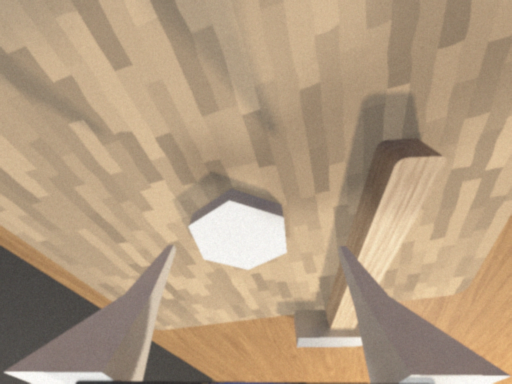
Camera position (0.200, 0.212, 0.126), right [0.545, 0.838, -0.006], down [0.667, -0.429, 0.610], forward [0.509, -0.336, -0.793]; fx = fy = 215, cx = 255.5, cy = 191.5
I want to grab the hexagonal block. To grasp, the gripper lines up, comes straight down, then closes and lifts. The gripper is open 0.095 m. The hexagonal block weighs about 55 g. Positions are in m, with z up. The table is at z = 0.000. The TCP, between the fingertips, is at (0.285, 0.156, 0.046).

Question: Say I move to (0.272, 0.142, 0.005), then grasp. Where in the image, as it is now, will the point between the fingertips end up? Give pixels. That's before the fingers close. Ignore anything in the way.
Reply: (230, 198)

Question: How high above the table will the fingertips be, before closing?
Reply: 0.005 m

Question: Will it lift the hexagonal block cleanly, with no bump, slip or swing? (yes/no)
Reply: no
